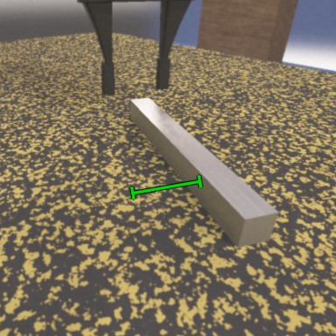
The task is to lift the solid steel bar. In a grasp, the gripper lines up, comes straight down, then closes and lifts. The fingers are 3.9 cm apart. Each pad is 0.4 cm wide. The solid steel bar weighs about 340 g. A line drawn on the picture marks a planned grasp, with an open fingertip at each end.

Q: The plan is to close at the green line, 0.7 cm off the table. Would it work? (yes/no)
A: no
